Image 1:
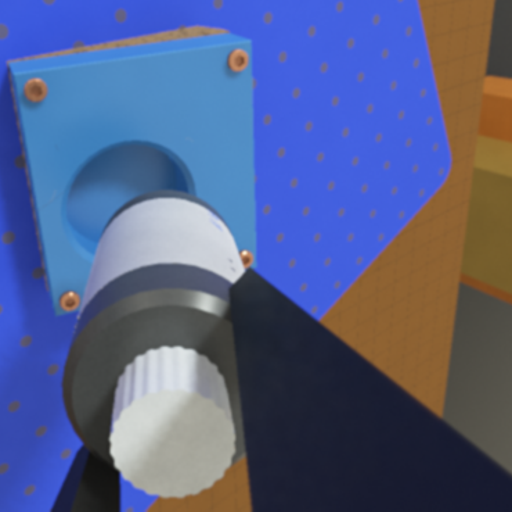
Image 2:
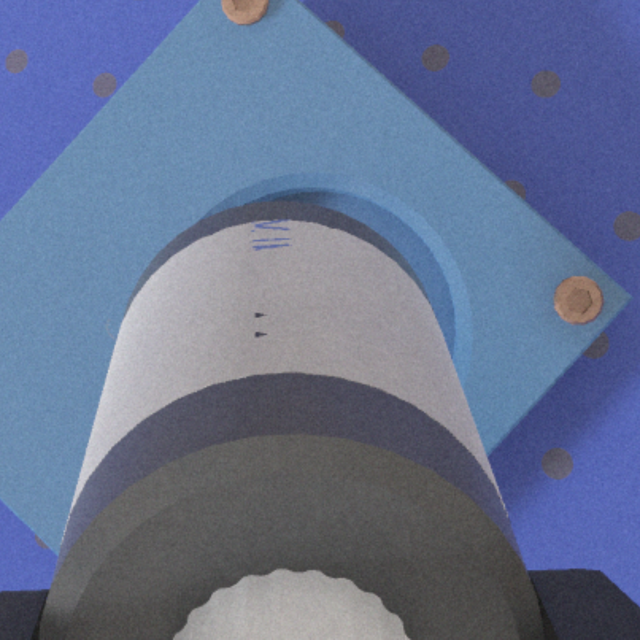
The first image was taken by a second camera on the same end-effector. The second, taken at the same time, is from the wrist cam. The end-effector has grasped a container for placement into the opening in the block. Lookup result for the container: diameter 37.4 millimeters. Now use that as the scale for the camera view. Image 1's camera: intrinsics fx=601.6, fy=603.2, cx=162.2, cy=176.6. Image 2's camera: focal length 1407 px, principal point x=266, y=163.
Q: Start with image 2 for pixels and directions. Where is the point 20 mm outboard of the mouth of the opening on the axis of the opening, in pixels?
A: x=299, y=340
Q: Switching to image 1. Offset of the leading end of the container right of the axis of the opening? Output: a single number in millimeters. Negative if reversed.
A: 0.8
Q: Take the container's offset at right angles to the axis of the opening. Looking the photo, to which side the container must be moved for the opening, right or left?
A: Left
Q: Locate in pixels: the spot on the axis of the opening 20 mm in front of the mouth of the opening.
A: x=147, y=233
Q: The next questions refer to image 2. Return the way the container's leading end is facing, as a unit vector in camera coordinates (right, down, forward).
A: [-0.01, -0.24, 0.97]
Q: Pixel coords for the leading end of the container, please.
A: x=278, y=349
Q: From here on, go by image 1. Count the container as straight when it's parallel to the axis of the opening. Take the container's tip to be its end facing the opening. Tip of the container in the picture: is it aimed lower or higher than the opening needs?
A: lower
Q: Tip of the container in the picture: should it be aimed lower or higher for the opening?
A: higher
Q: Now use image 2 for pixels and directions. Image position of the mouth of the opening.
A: x=311, y=332
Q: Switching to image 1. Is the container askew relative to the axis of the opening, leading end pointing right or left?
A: right
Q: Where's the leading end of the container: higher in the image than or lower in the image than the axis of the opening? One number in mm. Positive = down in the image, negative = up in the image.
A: -0.9
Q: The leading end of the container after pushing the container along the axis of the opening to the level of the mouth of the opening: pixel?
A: x=133, y=204
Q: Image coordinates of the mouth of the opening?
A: x=130, y=207
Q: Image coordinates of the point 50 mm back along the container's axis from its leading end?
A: x=169, y=346
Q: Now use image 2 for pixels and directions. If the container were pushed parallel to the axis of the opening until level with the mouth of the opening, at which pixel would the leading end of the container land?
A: x=302, y=333
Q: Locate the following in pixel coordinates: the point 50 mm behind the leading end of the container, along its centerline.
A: x=287, y=567
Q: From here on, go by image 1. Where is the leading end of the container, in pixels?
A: x=166, y=253
